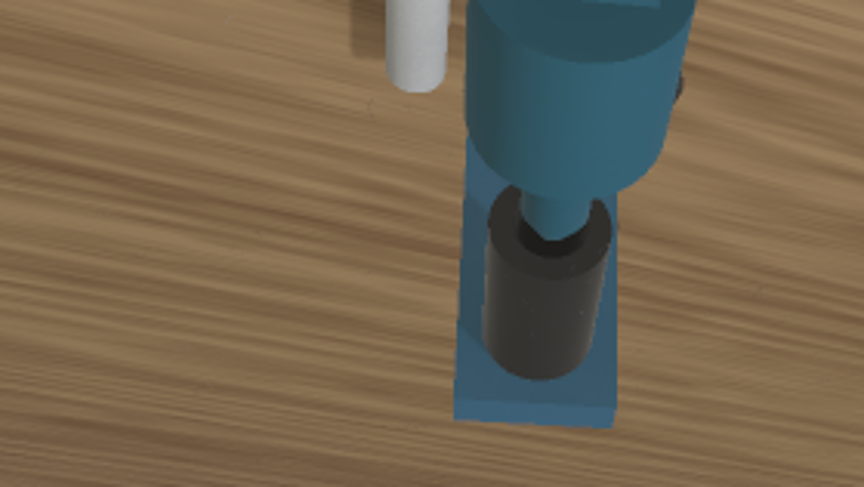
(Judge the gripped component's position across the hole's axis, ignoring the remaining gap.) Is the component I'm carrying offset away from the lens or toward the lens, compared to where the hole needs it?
It's offset toward the lens.

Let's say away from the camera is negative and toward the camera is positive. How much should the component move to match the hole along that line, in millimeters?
-2 mm

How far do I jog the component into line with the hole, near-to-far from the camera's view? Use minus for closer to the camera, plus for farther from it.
+2 mm
